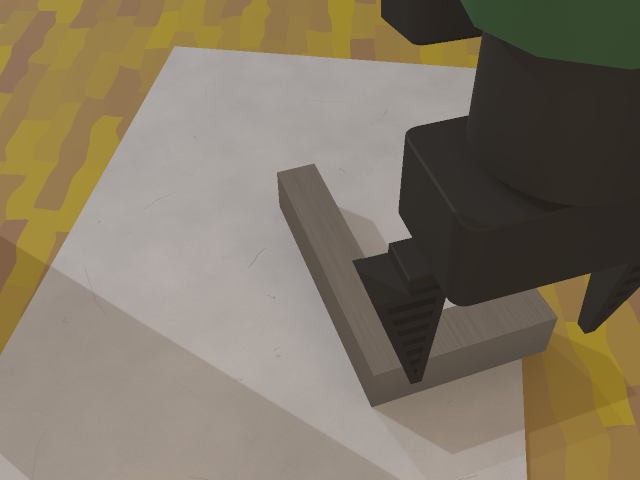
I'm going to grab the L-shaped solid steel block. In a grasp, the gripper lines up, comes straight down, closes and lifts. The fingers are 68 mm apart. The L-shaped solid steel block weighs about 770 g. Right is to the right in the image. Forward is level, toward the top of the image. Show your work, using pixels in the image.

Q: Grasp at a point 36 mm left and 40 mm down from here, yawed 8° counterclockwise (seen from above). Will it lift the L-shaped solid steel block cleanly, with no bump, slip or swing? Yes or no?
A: Open fingertips: [326, 440] and [467, 376]
Their height above the table: 3 mm
Way in: a finger hits the L-shaped solid steel block at [477, 340].
Answer: No
